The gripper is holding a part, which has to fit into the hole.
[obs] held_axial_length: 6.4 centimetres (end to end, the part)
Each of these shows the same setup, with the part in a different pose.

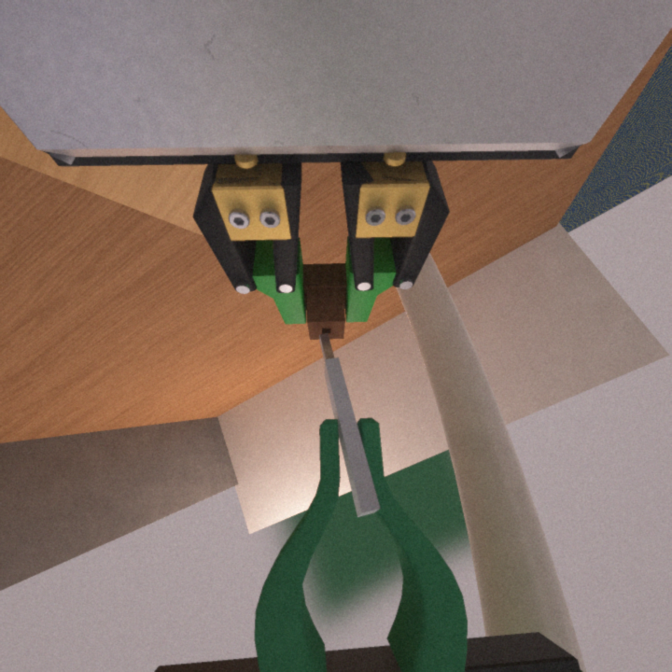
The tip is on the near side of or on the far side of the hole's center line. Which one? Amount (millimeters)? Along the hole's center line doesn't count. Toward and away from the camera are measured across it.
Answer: far side, 0.1 mm
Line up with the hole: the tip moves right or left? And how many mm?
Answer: right, 1.2 mm
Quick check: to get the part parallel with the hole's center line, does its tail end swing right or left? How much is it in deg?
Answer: left, 11 degrees
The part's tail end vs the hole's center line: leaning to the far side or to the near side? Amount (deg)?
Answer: near side, 10 degrees
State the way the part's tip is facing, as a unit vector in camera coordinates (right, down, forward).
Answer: [-0.23, -0.80, 0.55]

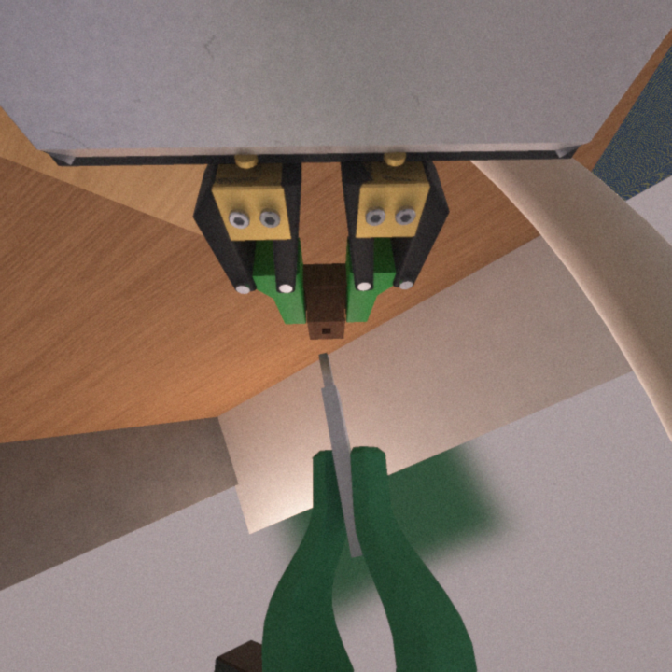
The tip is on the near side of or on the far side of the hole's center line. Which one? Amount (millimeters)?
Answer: near side, 3.1 mm
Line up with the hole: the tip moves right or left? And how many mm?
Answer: right, 1.4 mm
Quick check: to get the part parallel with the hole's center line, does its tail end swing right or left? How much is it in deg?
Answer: left, 9 degrees
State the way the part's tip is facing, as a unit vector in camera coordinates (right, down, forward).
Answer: [-0.19, -0.89, 0.41]

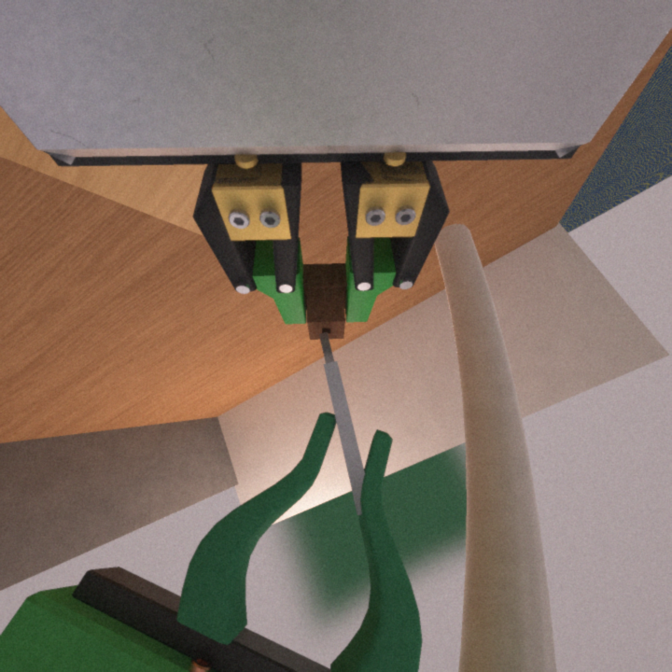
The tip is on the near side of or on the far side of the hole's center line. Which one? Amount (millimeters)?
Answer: near side, 0.5 mm
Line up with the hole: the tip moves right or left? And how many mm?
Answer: right, 1.3 mm
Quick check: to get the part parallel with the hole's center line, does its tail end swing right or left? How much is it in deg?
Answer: left, 11 degrees
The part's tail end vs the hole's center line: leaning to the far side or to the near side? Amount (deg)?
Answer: far side, 1 degree
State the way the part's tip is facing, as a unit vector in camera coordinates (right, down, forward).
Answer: [-0.23, -0.89, 0.39]

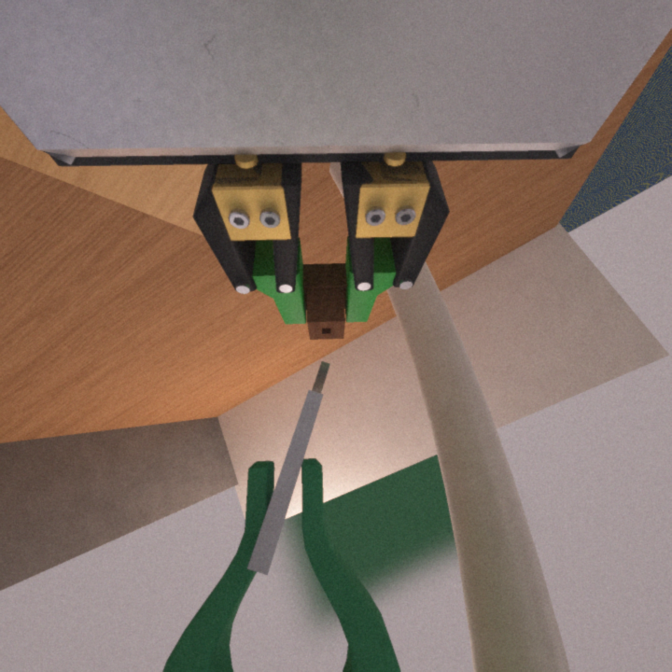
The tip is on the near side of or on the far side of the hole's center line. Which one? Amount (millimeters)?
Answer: near side, 3.3 mm
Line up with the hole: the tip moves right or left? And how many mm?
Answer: right, 0.9 mm
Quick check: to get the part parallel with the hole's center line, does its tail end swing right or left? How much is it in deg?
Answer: right, 17 degrees
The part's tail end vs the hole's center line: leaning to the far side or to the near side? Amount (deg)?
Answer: near side, 11 degrees
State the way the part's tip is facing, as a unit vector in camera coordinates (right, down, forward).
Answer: [0.25, -0.79, 0.56]

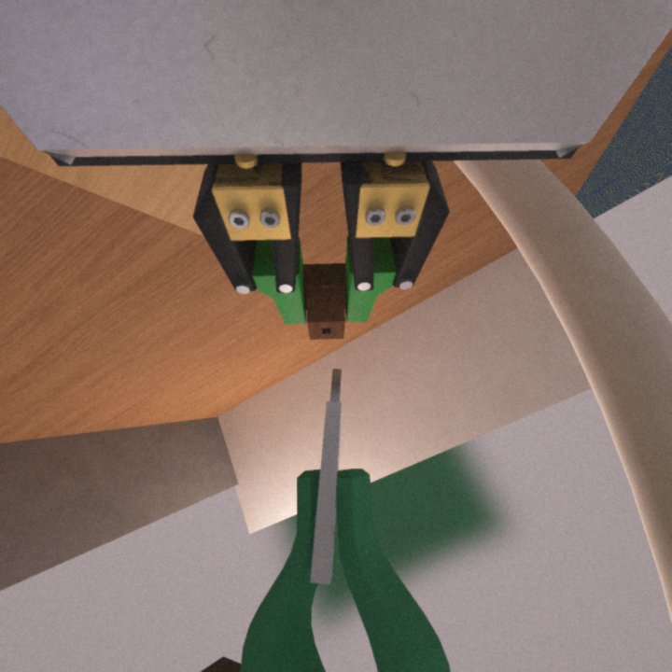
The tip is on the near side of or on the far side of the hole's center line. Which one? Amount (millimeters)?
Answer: near side, 0.3 mm
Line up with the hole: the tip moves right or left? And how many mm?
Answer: left, 3.7 mm
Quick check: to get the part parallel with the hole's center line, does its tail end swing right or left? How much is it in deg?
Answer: right, 6 degrees
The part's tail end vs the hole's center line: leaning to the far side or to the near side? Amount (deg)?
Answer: near side, 5 degrees
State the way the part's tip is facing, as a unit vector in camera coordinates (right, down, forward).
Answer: [0.07, -0.87, 0.49]

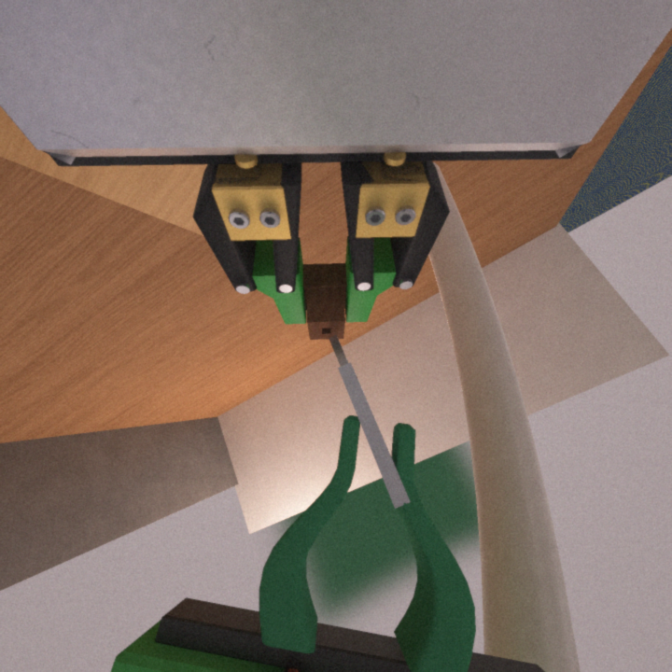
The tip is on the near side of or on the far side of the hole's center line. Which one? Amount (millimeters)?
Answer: far side, 1.6 mm
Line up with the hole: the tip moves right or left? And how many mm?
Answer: left, 2.8 mm
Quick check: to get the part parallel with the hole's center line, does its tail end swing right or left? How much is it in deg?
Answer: left, 19 degrees
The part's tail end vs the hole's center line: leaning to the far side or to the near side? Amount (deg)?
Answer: far side, 1 degree
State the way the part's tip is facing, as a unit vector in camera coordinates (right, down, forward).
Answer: [-0.36, -0.86, 0.36]

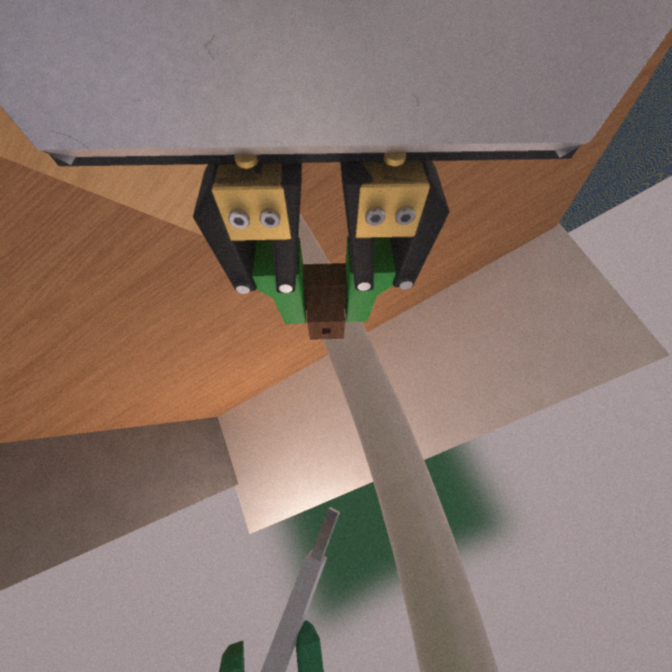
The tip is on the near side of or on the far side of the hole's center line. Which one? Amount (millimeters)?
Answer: far side, 1.5 mm
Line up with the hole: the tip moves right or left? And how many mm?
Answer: left, 0.6 mm
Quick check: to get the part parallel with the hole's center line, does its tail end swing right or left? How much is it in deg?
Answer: right, 25 degrees
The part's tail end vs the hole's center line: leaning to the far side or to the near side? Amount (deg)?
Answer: far side, 1 degree
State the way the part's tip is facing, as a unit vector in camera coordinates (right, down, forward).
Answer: [0.39, -0.84, 0.37]

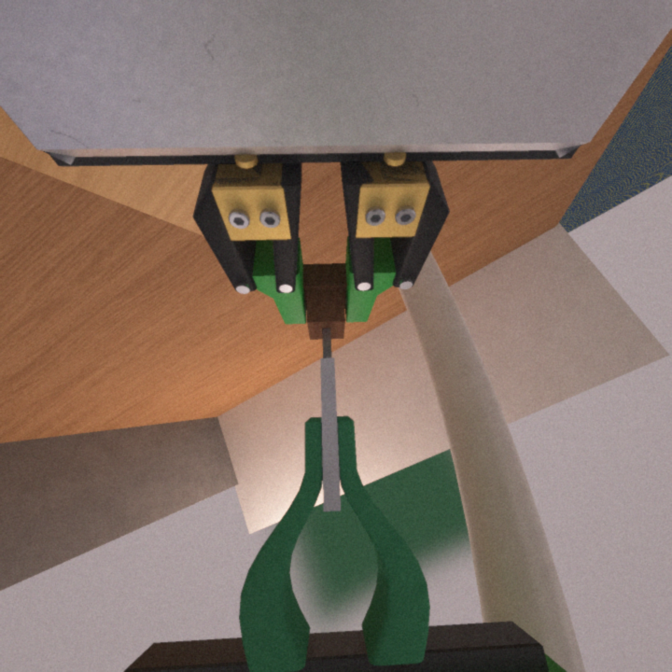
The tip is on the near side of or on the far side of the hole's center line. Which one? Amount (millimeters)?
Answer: 0.0 mm
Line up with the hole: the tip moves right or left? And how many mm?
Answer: 0.0 mm
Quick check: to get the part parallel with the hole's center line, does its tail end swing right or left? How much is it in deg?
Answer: 0 degrees
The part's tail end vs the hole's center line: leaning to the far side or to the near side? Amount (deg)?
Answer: 0 degrees
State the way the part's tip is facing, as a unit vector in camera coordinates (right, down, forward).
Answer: [-0.04, -0.91, 0.41]
